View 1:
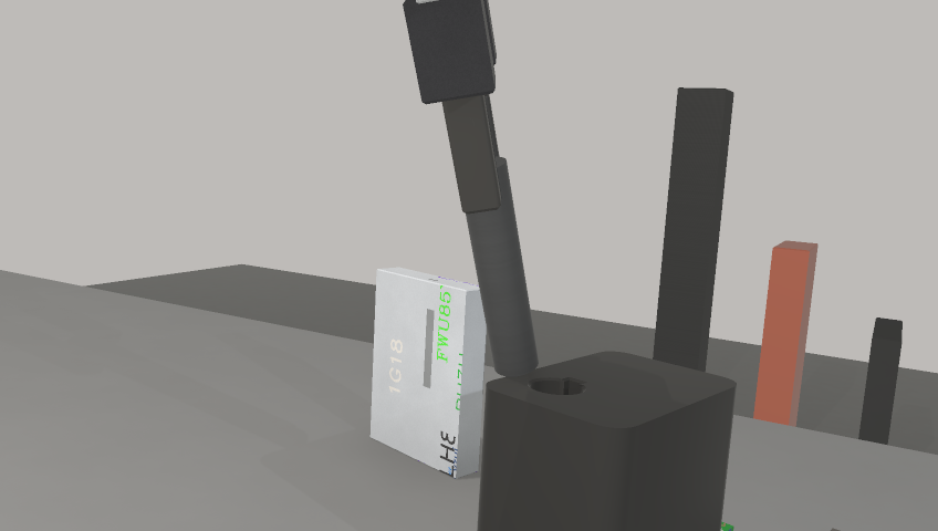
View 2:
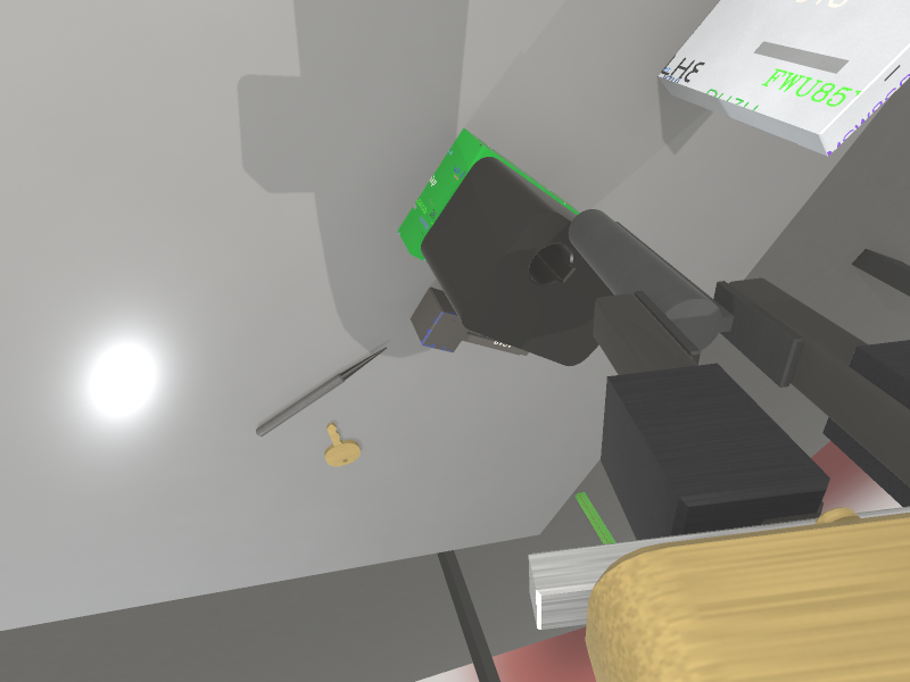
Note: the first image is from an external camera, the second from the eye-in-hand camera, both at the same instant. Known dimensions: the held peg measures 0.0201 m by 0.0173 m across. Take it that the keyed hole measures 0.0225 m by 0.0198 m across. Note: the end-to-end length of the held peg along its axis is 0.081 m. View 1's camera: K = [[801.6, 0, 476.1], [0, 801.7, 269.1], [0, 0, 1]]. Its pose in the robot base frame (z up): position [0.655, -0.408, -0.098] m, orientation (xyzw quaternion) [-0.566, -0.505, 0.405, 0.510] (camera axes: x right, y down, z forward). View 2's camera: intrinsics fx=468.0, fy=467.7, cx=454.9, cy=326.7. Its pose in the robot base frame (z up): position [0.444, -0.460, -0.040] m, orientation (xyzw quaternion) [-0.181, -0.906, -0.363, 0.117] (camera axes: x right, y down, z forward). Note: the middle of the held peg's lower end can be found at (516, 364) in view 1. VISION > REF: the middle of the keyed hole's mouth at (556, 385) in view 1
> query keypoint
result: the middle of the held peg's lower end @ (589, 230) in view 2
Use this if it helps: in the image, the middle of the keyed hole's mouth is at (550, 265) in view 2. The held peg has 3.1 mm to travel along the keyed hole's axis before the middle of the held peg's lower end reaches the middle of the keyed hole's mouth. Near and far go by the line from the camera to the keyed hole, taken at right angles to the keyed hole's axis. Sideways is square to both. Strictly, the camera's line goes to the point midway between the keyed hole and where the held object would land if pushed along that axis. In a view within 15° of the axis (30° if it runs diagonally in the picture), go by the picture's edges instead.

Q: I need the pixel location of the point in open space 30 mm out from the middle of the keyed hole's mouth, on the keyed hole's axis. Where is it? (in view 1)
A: (562, 305)
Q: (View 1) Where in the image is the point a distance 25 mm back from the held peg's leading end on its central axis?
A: (506, 307)
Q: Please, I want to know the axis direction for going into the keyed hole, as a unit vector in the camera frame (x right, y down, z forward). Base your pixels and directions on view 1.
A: [-0.06, 0.99, 0.15]
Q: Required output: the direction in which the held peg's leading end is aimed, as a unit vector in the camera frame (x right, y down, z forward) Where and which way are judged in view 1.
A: [0.17, 0.90, 0.39]
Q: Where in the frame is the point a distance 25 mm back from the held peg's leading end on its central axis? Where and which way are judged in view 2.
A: (611, 252)
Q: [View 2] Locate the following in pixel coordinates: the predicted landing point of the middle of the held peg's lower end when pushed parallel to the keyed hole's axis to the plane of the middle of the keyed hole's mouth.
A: (585, 226)
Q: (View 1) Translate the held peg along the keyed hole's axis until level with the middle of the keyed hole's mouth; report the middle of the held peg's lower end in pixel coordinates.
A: (515, 372)
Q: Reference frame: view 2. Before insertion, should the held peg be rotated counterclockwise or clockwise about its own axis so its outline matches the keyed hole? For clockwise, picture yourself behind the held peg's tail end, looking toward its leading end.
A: Clockwise
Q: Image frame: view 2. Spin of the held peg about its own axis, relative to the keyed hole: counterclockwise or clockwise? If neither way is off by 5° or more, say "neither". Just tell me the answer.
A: Counterclockwise
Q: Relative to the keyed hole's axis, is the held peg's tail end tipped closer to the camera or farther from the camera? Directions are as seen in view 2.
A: Closer
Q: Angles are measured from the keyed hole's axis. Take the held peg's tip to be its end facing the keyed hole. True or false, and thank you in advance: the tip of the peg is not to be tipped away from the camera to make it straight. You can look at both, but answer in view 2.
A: True
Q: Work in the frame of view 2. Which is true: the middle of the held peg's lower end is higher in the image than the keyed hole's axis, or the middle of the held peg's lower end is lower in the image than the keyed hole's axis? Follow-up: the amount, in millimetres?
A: 20.8 mm higher
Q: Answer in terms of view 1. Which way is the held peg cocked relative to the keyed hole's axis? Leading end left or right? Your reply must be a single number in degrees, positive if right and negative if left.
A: 11
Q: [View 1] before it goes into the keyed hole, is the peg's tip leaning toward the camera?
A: no
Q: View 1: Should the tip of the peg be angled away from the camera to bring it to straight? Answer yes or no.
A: no
